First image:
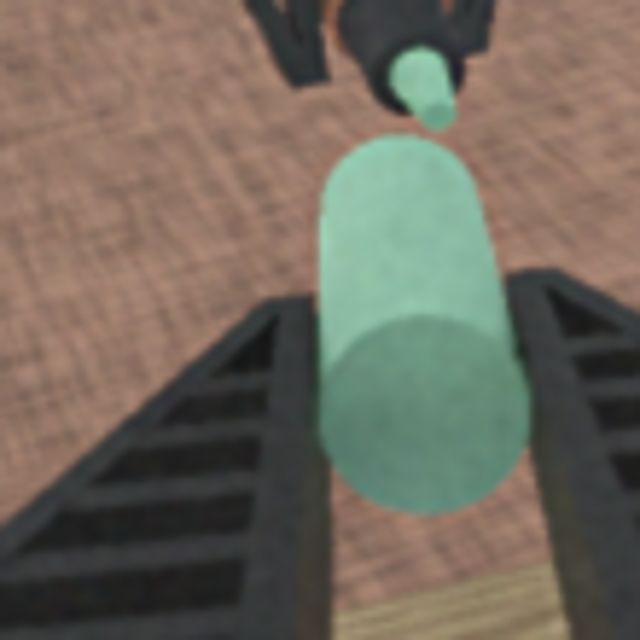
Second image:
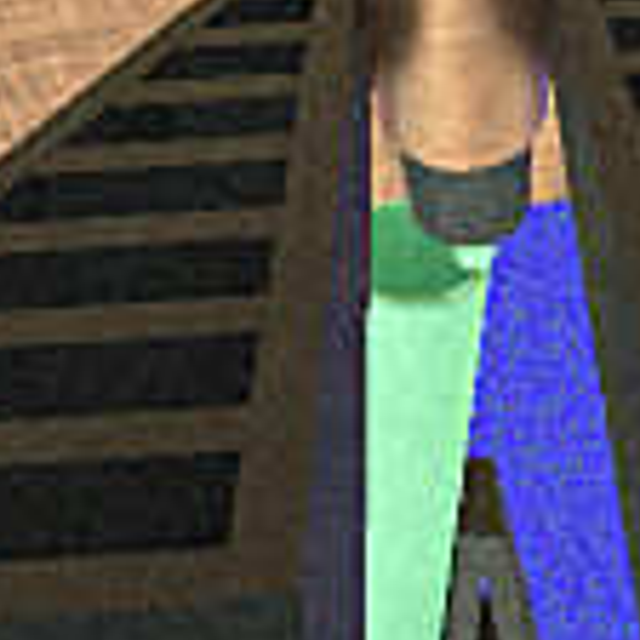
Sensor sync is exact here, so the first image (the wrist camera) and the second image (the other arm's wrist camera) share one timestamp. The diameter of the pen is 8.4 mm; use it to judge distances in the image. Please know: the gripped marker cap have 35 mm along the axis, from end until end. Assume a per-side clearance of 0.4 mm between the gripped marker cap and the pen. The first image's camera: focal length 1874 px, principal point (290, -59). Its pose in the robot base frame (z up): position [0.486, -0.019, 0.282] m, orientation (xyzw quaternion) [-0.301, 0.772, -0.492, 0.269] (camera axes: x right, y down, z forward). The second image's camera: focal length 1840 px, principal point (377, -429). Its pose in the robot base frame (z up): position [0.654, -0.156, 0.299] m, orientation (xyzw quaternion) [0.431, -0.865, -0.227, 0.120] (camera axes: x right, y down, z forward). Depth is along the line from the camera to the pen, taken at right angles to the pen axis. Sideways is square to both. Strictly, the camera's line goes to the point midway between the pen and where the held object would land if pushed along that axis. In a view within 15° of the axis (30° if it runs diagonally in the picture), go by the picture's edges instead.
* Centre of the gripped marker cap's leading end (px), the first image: (400, 211)
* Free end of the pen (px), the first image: (438, 116)
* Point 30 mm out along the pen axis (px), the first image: (570, 388)
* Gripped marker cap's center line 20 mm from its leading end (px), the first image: (412, 314)
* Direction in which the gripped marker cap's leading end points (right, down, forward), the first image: [0.02, -0.17, 0.99]
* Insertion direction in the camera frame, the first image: [-0.19, -0.45, 0.87]
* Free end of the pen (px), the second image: (473, 251)
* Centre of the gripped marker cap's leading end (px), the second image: (407, 250)
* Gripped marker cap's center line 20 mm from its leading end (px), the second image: (380, 488)
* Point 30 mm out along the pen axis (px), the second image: (491, 490)
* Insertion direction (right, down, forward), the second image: [-0.07, -0.80, -0.59]
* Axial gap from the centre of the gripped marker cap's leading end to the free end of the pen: 5.1 mm
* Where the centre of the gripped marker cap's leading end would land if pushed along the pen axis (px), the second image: (402, 204)
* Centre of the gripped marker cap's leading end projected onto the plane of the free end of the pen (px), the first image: (383, 170)

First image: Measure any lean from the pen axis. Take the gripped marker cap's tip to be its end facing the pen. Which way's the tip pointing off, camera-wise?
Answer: Away from the camera.

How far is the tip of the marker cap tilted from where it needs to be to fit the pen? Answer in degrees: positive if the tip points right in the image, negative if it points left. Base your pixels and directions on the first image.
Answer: +4°

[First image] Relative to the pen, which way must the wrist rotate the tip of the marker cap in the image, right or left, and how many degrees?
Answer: Left, 4 degrees

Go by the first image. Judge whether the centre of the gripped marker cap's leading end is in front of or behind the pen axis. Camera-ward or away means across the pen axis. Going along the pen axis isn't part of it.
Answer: Behind
